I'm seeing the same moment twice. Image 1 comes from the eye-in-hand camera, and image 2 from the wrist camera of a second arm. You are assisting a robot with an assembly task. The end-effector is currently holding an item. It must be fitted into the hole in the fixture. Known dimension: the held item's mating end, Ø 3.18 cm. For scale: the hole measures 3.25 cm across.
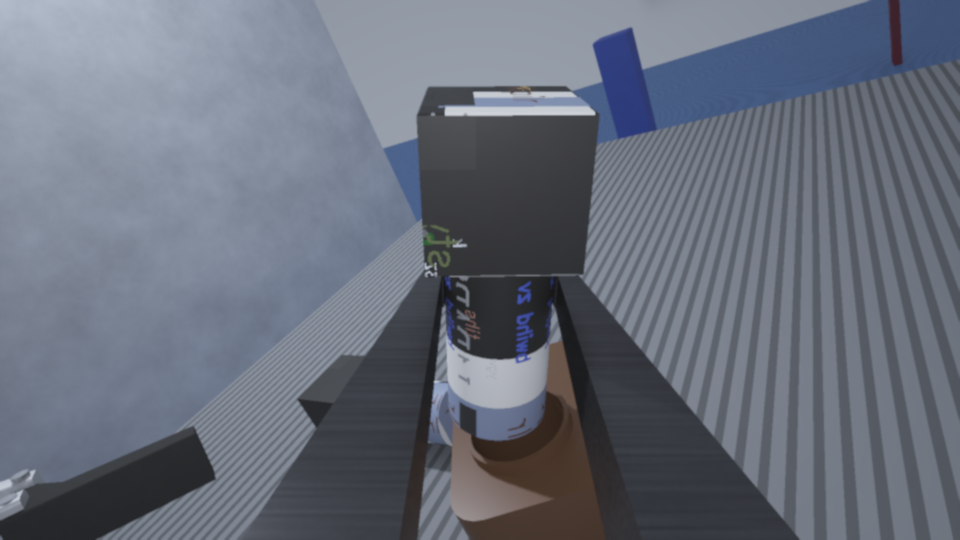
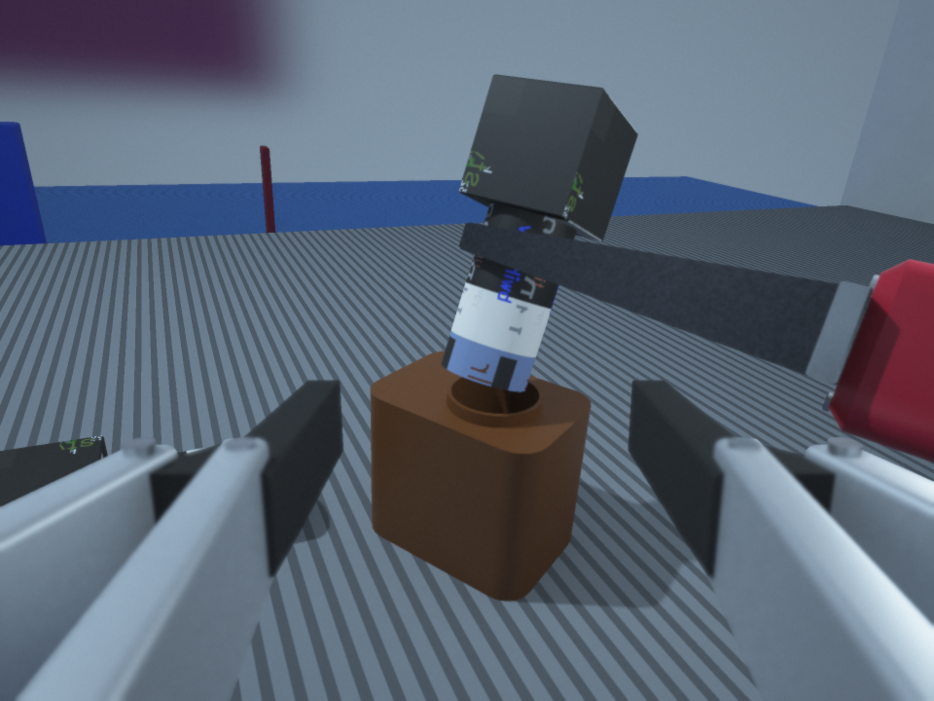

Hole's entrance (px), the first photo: (516, 422)
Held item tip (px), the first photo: (496, 404)
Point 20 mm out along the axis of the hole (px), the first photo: (495, 376)
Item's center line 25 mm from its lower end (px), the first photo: (497, 342)
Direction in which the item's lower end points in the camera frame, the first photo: [0.00, 0.89, 0.46]
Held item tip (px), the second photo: (483, 376)
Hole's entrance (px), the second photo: (495, 391)
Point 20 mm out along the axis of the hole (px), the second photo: (499, 341)
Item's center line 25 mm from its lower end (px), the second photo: (504, 310)
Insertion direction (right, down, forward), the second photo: [-0.06, 0.91, 0.41]
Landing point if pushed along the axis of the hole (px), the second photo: (482, 393)
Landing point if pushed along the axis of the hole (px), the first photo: (503, 420)
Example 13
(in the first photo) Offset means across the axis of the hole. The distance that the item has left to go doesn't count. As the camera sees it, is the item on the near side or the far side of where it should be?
the far side
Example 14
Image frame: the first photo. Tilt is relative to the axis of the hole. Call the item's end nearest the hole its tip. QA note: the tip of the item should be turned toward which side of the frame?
Right
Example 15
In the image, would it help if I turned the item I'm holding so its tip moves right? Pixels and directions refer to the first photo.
Yes
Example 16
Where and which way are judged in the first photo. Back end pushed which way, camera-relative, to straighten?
Away from the camera.
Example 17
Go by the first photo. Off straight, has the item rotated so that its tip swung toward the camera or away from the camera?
Away from the camera
